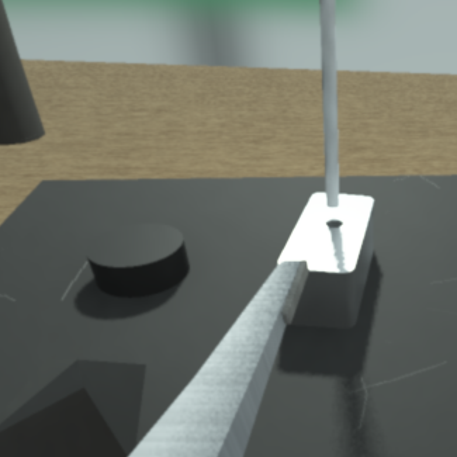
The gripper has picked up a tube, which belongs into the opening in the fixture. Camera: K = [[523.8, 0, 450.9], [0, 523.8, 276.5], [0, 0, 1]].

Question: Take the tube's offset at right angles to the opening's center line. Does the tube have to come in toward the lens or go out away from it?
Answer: in

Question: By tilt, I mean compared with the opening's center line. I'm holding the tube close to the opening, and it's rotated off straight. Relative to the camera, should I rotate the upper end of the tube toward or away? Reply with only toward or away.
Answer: toward
